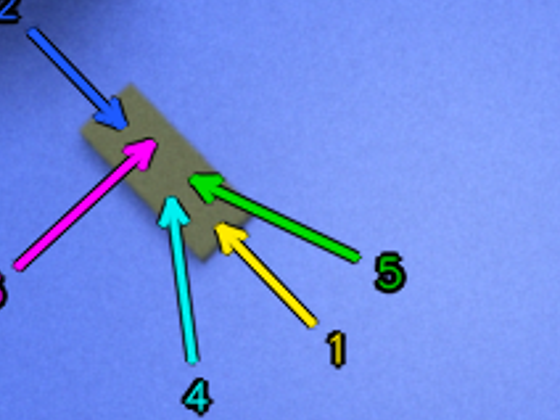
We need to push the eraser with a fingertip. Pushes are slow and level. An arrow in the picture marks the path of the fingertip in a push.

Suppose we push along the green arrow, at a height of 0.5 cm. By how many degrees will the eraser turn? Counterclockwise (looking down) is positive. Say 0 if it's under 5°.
0
